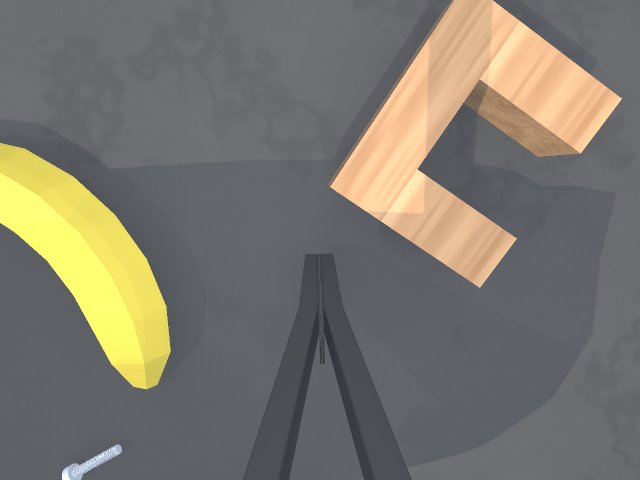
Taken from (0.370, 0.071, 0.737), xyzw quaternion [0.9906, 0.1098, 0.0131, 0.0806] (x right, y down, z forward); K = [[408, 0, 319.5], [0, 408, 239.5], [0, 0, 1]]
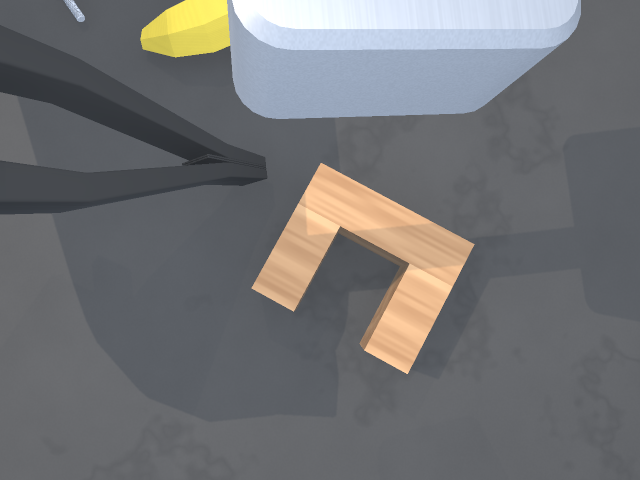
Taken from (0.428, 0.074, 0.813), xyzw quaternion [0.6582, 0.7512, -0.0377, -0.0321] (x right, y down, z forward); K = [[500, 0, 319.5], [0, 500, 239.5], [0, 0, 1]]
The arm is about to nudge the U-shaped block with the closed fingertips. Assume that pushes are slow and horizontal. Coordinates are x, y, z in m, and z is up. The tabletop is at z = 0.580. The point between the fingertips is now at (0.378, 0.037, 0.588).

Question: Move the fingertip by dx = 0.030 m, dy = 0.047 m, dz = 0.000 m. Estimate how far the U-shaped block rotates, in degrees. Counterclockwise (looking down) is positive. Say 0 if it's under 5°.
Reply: 0

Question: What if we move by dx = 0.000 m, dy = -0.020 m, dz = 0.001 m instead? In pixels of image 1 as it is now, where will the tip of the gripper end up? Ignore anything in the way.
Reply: (307, 319)

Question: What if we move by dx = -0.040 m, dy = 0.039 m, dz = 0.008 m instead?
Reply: (229, 137)

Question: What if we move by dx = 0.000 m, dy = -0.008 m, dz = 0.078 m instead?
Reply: (312, 406)

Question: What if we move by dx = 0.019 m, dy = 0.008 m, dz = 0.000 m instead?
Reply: (373, 257)
